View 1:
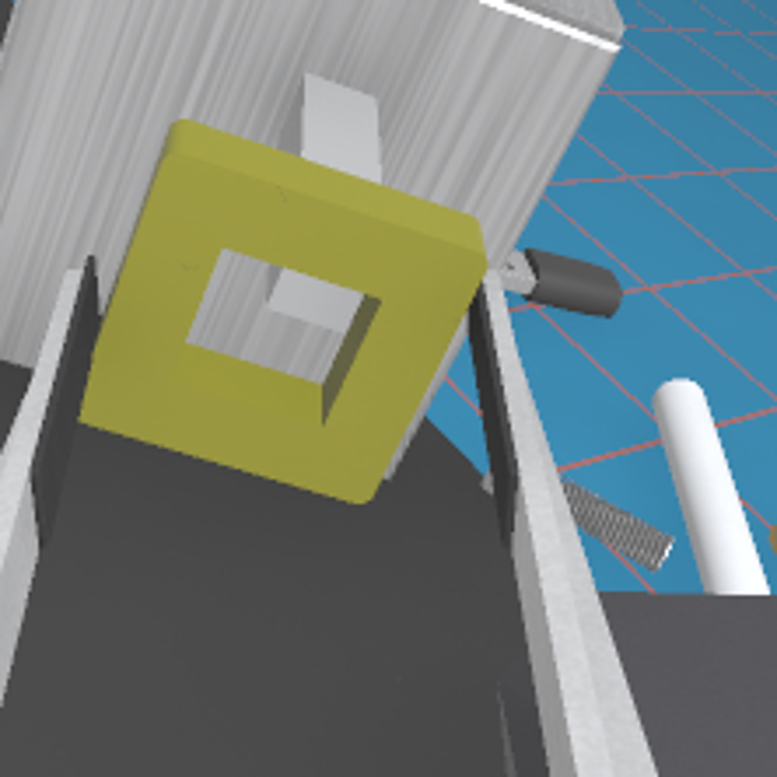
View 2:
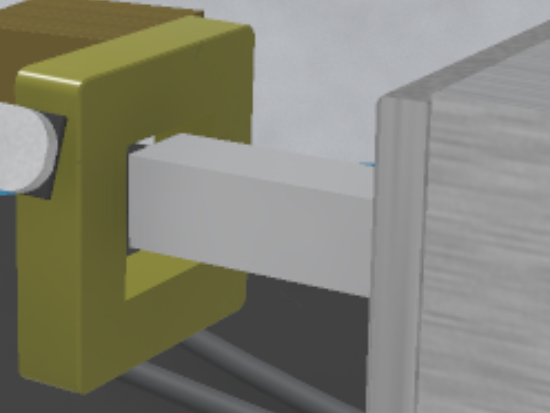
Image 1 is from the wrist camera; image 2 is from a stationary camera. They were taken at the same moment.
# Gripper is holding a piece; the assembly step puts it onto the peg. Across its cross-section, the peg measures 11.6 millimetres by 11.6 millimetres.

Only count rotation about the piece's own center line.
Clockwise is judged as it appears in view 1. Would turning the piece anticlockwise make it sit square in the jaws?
Yes
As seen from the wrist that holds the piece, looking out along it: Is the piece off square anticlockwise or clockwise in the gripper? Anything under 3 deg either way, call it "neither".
Clockwise
